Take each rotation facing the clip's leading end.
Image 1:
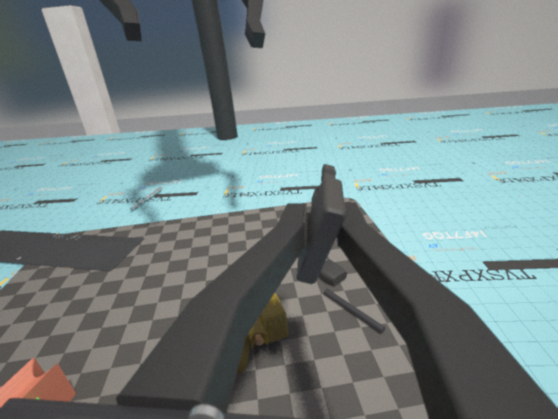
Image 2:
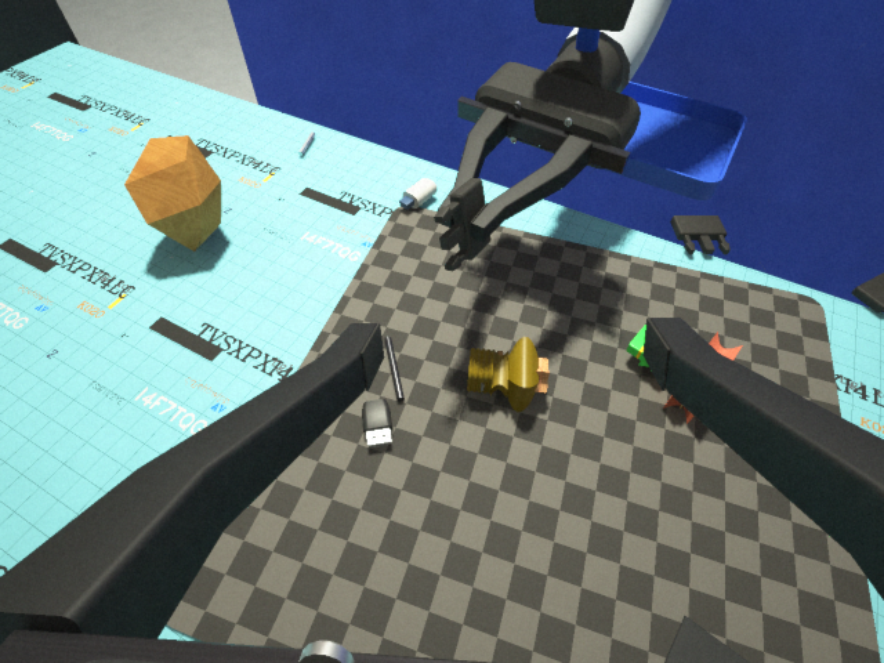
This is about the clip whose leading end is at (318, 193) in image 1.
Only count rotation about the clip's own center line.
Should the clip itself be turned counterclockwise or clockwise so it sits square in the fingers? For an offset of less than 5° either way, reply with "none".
Clockwise
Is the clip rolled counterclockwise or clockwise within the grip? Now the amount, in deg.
Counterclockwise, 18°
